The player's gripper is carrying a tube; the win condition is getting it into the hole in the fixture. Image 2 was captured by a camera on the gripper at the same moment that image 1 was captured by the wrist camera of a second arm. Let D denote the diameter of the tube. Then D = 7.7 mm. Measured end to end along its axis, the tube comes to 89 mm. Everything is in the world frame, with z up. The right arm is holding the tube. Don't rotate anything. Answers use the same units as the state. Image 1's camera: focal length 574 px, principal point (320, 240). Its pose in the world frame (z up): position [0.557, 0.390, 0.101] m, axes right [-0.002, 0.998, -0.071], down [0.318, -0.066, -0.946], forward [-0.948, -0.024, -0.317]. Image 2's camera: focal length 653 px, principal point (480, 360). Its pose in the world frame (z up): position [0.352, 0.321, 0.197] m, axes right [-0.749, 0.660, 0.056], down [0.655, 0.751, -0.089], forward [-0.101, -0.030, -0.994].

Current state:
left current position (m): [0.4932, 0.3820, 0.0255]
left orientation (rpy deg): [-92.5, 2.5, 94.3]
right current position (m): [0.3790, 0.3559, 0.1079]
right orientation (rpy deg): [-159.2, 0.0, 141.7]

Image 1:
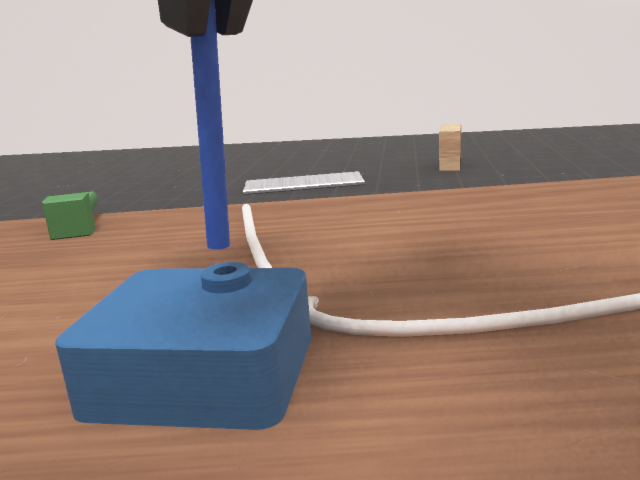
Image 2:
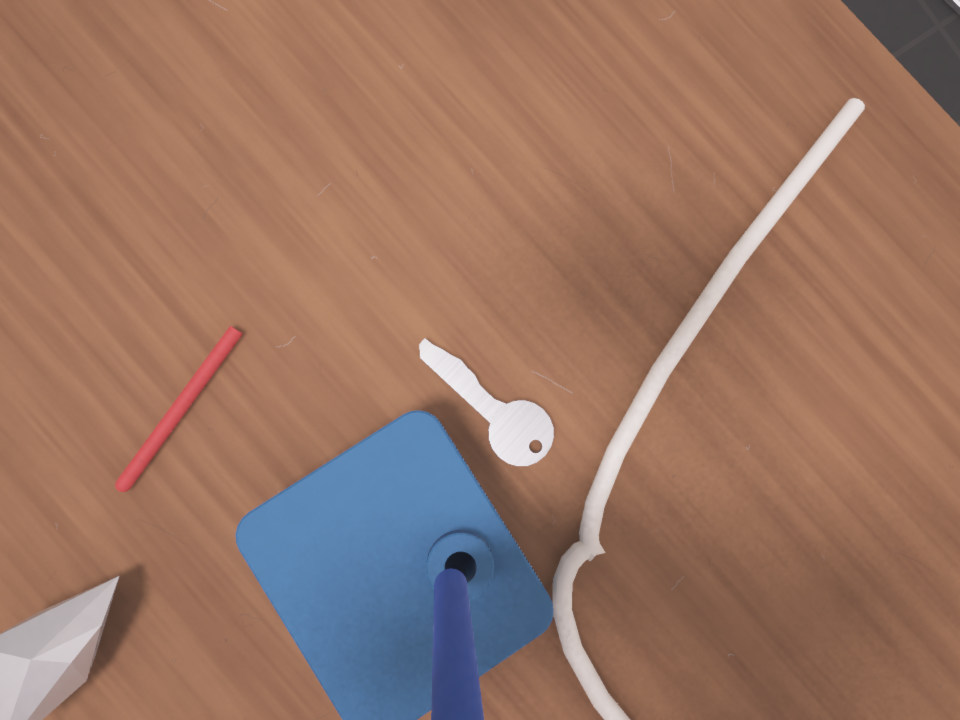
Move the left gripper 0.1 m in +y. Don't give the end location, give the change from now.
[0.0000, 0.1000, 0.0000]
